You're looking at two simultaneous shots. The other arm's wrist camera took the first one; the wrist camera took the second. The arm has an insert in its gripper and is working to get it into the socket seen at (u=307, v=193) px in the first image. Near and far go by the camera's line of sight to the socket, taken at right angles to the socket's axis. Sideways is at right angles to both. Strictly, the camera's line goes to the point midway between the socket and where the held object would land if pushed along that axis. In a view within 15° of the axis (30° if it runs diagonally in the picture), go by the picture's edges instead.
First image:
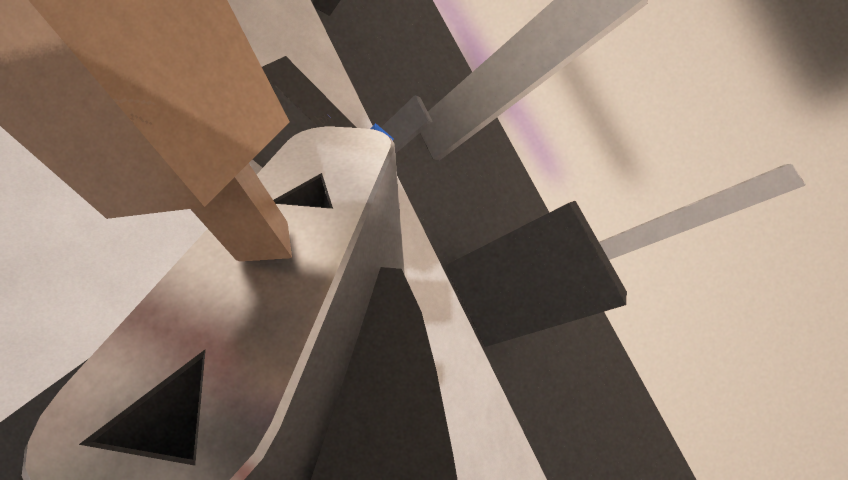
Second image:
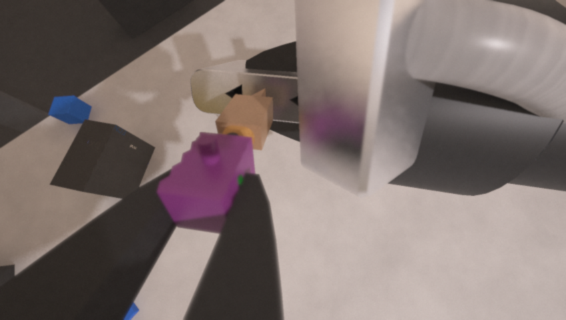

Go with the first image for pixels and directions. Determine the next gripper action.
Swing the insert's tail end 9 deg right and 8 deg toward the camera, pivoting on its leading end. Shift the insert 0.7 cm right and 1.0 cm away from the camera. Then guide it straight in.
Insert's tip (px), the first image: (273,247)
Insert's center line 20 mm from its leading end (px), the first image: (141,71)
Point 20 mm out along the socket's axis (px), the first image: (257,40)
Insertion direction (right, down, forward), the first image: [0.01, 0.71, 0.71]
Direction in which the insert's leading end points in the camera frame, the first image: [0.21, 0.72, 0.66]
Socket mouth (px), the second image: (236,94)
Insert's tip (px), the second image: (261,95)
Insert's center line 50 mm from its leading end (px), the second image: (220,170)
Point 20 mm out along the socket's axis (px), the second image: (220,105)
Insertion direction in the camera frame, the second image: [0.12, -0.48, 0.87]
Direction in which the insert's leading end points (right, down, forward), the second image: [0.15, -0.65, 0.74]
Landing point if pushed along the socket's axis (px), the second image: (261,95)
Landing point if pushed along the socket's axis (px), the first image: (275,252)
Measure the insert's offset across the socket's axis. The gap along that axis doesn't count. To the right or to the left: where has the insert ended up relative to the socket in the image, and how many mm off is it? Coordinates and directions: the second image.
To the right, 12 mm
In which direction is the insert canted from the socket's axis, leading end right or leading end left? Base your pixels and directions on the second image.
Right
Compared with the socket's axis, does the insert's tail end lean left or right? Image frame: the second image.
Left
